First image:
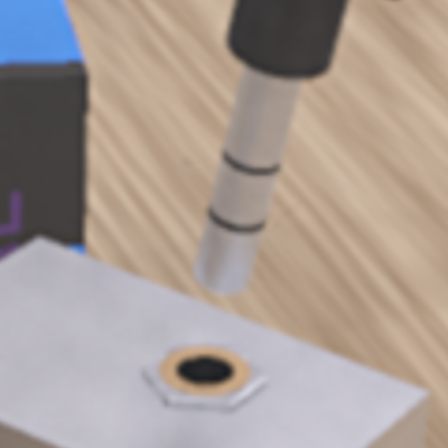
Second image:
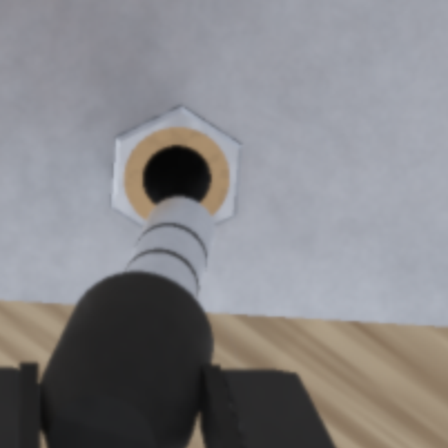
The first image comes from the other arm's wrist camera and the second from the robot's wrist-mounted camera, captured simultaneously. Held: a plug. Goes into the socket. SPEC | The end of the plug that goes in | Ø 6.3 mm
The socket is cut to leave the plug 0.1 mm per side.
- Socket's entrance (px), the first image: [205, 370]
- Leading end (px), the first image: [220, 282]
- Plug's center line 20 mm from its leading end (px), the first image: [258, 131]
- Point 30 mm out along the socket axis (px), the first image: [217, 129]
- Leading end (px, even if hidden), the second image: [181, 228]
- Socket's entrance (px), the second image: [176, 178]
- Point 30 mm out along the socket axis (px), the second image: [205, 279]
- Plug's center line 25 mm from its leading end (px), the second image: [147, 320]
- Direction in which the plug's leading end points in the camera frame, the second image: [0.19, -0.17, 0.97]
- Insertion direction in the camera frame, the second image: [0.01, -0.17, 0.98]
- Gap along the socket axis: 10.9 mm
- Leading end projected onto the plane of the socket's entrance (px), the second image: [172, 194]
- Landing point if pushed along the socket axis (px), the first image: [215, 365]
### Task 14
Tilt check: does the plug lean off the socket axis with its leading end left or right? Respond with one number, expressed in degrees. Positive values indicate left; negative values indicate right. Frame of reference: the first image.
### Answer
9
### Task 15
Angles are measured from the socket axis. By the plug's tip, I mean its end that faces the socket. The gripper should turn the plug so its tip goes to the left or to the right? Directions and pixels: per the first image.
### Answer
So the tip goes to the right.
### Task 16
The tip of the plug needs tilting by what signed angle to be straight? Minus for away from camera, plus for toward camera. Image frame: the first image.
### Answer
+5°
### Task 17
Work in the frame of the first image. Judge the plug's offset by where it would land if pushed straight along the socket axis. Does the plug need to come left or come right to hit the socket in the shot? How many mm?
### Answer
Left, 1.1 mm
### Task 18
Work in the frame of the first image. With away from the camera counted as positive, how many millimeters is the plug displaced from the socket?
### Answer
1.2 mm
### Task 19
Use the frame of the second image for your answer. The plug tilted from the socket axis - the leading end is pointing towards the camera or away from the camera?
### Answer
Away
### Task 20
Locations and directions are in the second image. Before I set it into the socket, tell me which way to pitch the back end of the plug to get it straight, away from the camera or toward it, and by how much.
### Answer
Away from the camera by 3°
